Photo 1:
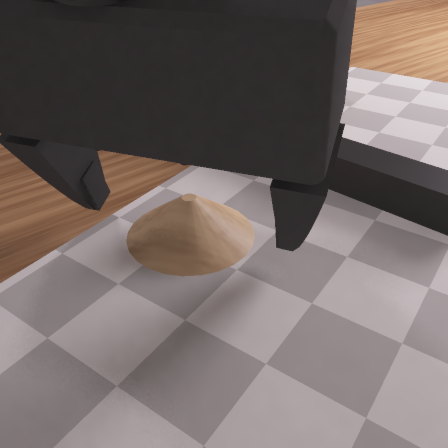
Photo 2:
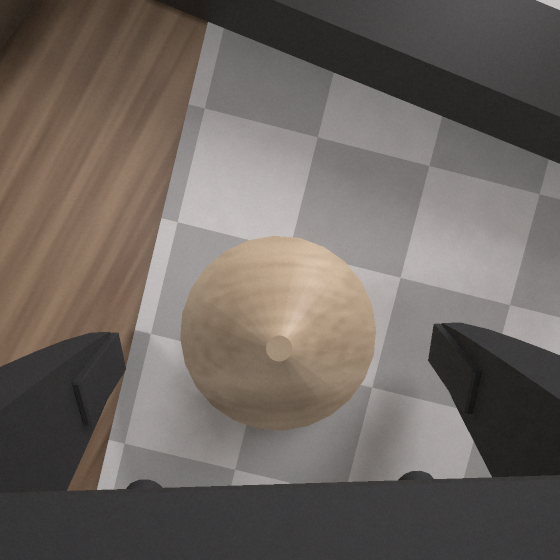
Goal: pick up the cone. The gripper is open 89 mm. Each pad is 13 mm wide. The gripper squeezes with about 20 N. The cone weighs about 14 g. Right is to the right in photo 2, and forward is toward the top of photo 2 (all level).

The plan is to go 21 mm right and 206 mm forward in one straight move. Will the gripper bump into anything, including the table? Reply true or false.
true
